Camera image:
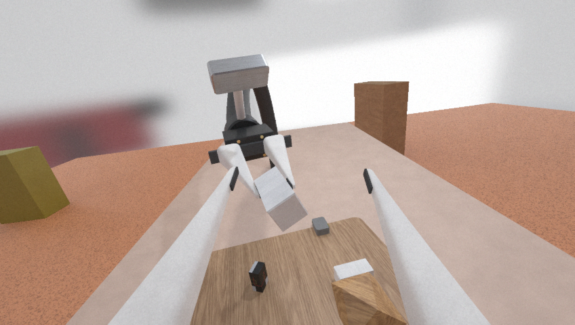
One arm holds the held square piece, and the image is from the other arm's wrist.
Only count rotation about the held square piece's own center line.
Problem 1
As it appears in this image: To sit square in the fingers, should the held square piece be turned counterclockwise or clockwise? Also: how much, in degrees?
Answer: Clockwise, 23°
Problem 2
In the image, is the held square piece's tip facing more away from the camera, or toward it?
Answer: Toward
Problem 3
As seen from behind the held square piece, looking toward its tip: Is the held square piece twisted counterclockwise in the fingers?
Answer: No
